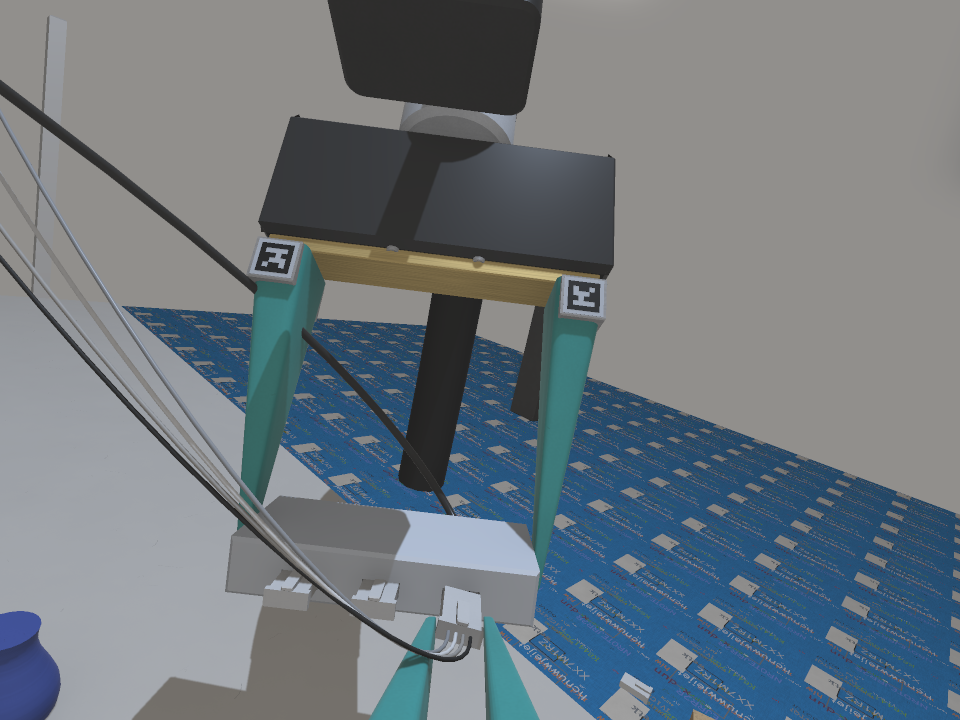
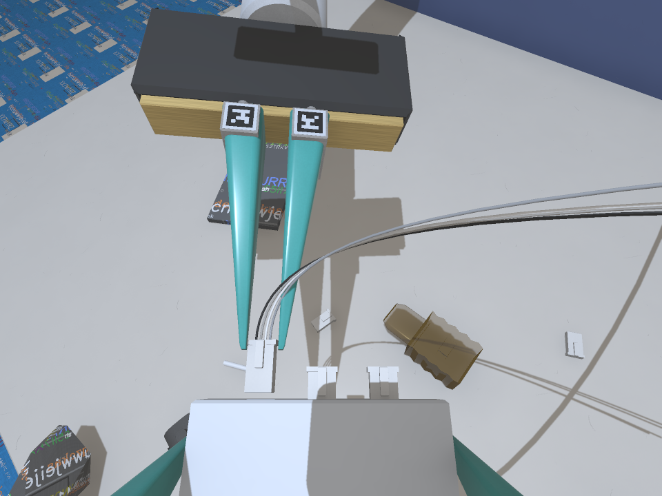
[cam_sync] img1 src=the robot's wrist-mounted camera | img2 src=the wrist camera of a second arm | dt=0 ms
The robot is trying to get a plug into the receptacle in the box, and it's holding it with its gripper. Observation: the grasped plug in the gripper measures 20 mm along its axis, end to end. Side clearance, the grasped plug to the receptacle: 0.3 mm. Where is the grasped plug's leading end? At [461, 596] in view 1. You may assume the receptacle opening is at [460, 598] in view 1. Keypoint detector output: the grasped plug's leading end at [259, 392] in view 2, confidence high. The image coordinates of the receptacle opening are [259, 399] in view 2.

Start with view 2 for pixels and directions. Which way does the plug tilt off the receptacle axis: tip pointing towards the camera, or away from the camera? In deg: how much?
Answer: 0 deg

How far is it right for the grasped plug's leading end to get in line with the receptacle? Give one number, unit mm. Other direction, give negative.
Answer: +0.3

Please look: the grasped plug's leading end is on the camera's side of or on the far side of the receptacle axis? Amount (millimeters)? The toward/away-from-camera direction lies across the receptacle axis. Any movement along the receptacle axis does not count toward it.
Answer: Camera's side, 1.6 mm

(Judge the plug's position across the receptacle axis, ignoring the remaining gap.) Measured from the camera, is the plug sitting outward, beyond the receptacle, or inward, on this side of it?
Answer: Inward

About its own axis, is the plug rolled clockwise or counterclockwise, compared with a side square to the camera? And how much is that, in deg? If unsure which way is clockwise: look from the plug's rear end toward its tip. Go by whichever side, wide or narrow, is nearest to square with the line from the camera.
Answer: Clockwise, 19 deg

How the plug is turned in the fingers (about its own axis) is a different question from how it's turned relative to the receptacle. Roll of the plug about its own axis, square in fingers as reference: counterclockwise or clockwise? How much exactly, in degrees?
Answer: Clockwise, 15 deg

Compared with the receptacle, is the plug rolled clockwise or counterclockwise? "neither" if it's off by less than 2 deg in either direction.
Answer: Clockwise
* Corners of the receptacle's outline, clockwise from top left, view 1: [442, 588], [480, 592], [478, 608], [440, 604]
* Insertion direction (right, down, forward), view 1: [-0.01, -0.03, 1.00]
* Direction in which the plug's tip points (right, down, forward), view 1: [-0.01, -0.03, 1.00]
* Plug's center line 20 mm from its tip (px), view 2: [263, 340]
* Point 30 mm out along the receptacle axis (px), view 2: [265, 322]
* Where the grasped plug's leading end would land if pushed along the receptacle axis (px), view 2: [259, 399]
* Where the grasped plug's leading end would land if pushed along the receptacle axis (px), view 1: [461, 593]

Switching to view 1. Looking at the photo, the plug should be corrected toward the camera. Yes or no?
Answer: No
